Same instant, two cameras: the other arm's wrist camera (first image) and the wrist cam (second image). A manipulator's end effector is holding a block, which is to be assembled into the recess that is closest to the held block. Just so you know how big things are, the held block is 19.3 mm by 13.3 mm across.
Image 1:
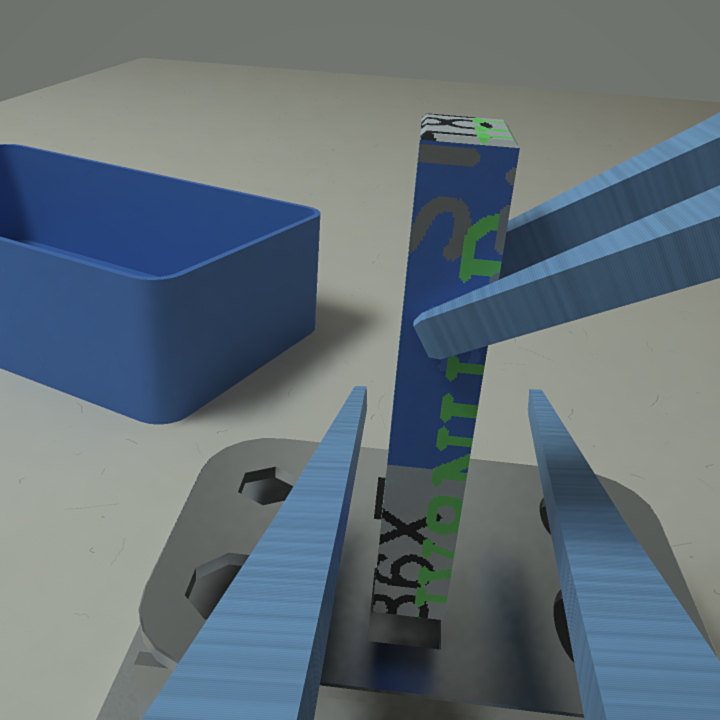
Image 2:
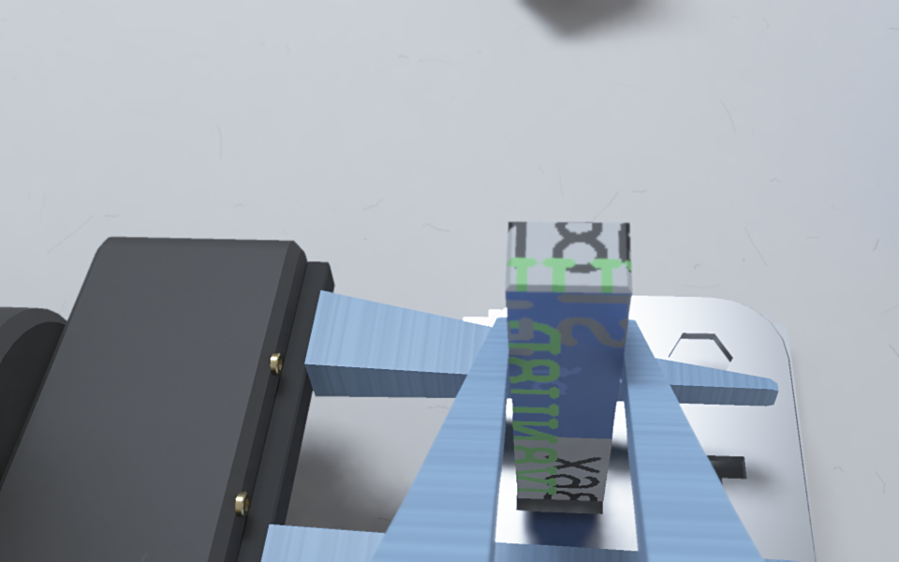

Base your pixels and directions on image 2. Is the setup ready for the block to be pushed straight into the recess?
Yes. It's lined up and straight, so push it straight in.
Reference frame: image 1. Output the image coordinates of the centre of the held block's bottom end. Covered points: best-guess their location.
(408, 582)
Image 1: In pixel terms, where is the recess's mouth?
(405, 606)
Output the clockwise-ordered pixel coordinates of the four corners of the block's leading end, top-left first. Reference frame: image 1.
(382, 548), (438, 555), (439, 619), (376, 612)
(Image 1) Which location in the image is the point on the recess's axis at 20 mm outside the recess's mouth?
(416, 527)
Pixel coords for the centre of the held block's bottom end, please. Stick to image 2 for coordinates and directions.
(560, 473)
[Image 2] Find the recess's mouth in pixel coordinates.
(559, 483)
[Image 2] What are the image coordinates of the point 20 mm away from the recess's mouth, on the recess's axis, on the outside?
(560, 448)
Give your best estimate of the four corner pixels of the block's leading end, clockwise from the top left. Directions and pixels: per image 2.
(522, 447), (599, 450), (599, 499), (520, 496)
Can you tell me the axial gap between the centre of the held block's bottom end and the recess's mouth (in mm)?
6
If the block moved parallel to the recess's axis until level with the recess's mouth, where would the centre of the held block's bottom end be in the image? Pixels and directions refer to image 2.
(559, 483)
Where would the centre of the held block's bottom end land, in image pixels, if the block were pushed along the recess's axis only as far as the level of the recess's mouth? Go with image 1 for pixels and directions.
(405, 605)
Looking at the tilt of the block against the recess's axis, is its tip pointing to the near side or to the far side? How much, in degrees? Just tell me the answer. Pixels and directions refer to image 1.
0 deg
